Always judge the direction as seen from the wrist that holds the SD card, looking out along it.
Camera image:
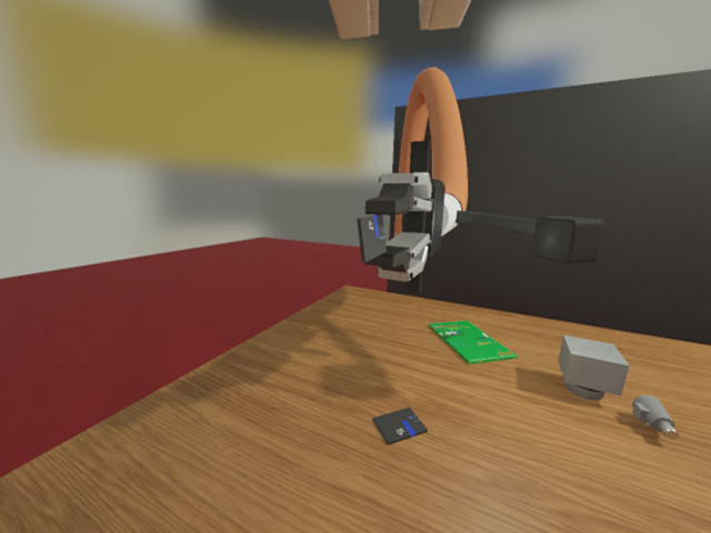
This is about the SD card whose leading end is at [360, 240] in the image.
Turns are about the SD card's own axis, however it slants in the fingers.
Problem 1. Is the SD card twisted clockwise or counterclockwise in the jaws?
Clockwise
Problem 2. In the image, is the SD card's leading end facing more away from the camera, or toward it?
Toward
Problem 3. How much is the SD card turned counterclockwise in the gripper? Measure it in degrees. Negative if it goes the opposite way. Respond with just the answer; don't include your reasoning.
-8
